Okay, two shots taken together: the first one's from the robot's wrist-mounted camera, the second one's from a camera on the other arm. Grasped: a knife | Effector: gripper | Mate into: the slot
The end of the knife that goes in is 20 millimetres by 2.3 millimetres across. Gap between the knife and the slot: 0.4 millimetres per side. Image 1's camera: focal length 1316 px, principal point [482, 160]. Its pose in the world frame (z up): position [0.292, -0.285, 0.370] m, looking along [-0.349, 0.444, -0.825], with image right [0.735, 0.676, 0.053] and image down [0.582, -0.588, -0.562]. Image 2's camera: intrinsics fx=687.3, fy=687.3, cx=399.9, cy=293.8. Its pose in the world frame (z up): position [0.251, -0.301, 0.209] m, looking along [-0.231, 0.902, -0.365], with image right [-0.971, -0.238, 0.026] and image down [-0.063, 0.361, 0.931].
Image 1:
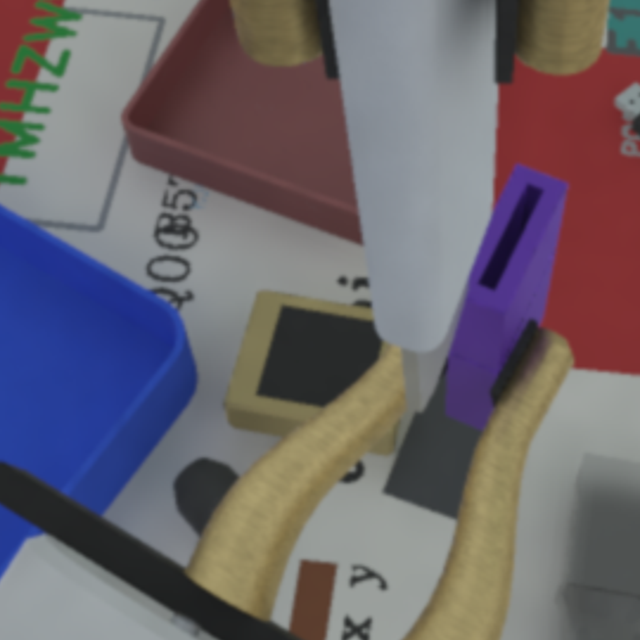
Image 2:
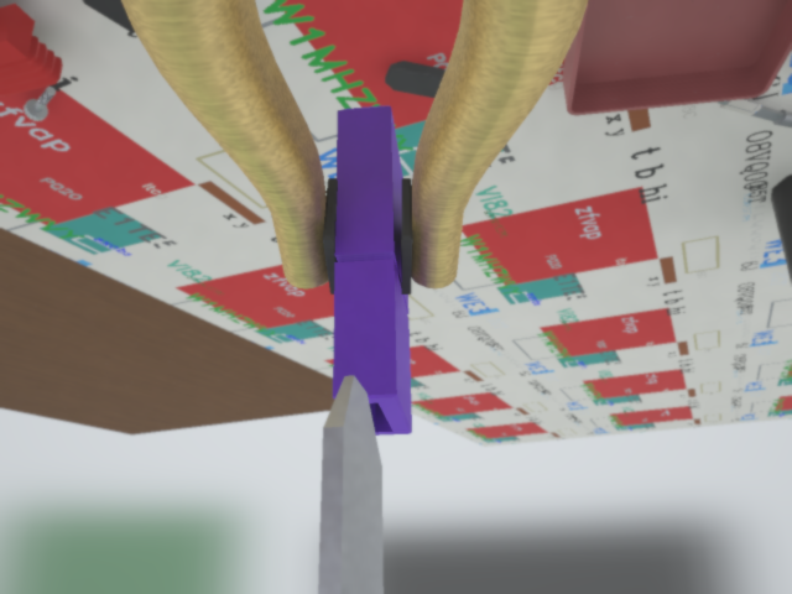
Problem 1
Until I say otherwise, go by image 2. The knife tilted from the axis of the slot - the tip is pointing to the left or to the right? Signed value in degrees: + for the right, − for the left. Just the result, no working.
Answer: 0
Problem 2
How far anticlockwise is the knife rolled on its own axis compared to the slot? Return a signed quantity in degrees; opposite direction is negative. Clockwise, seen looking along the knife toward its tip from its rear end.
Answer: 5
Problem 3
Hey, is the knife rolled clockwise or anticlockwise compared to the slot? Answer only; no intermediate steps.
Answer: anticlockwise
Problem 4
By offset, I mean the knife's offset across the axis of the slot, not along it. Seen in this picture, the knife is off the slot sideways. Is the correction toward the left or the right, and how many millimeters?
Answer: Toward the right, 2.9 mm
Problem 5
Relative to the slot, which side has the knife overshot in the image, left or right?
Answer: Left
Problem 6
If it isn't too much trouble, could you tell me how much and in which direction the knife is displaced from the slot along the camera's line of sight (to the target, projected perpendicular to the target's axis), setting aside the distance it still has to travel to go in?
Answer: 26.6 mm toward the camera
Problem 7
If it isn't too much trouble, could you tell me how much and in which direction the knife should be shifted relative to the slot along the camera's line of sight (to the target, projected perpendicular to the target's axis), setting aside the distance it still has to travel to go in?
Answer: 26.6 mm away from the camera
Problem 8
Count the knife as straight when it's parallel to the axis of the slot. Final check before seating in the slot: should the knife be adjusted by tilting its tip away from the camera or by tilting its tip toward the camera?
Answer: It should be adjusted by tilting its tip 3° toward the camera.
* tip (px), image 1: [438, 368]
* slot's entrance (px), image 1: [511, 235]
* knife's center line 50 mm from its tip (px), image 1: [433, 215]
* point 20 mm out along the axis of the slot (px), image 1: [519, 169]
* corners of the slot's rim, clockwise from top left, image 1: [527, 182], [544, 189], [495, 291], [477, 284]
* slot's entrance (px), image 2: [376, 418]
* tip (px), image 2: [356, 384]
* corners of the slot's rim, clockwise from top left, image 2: [357, 403], [378, 402], [393, 431], [375, 432]
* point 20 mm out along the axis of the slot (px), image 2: [378, 551]
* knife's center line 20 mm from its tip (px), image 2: [354, 556]
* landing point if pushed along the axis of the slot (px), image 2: [356, 371]
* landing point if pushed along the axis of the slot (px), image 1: [438, 372]
